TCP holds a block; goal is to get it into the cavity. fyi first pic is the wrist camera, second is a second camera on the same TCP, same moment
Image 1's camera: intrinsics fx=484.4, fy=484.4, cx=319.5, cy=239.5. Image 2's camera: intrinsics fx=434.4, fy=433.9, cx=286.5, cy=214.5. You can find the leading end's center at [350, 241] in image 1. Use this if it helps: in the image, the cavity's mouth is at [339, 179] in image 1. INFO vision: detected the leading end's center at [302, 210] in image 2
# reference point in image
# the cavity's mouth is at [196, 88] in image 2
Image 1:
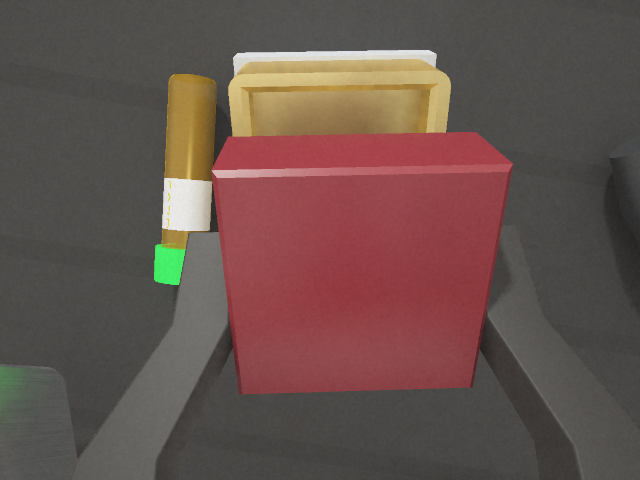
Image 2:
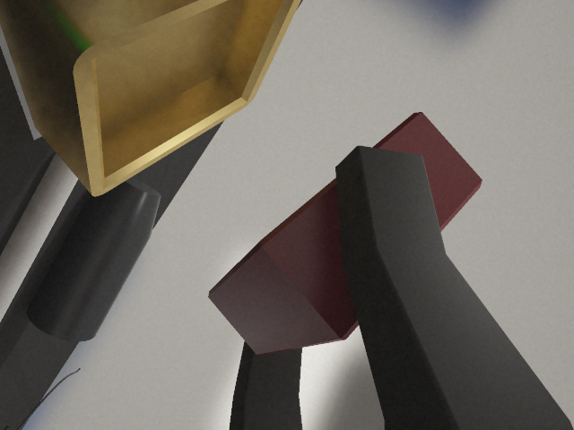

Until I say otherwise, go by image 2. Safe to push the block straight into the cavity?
Yes. It's lined up and straight, so guide it straight in.
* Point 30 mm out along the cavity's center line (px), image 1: [347, 224]
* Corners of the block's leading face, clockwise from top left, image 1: [234, 140], [468, 135], [443, 323], [252, 328]
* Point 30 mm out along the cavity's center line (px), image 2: [278, 183]
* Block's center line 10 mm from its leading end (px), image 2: [330, 242]
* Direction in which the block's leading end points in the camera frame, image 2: [-0.65, -0.76, 0.04]
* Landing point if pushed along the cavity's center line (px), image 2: [196, 87]
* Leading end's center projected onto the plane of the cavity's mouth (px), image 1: [338, 179]
